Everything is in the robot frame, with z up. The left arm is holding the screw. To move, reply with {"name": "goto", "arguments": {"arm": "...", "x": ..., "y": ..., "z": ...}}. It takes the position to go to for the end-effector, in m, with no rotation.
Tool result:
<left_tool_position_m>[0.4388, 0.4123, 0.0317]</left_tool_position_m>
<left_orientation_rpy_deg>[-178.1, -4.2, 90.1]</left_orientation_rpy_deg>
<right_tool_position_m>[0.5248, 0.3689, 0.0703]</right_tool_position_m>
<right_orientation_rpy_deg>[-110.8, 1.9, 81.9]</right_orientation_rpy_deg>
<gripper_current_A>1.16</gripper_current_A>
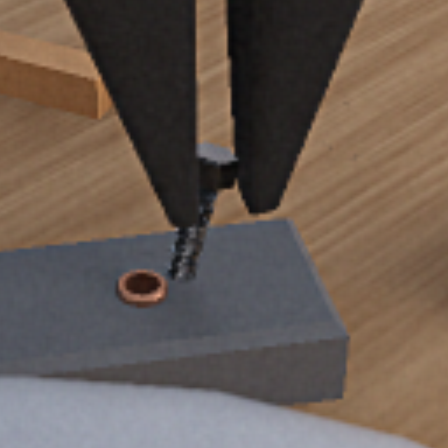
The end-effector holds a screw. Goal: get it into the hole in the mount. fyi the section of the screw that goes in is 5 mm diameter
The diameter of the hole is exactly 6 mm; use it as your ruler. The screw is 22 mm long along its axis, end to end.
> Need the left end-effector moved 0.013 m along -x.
{"name": "goto", "arguments": {"arm": "left", "x": 0.4258, "y": 0.4123, "z": 0.0317}}
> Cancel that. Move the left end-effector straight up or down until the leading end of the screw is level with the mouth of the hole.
{"name": "goto", "arguments": {"arm": "left", "x": 0.4388, "y": 0.4123, "z": 0.0309}}
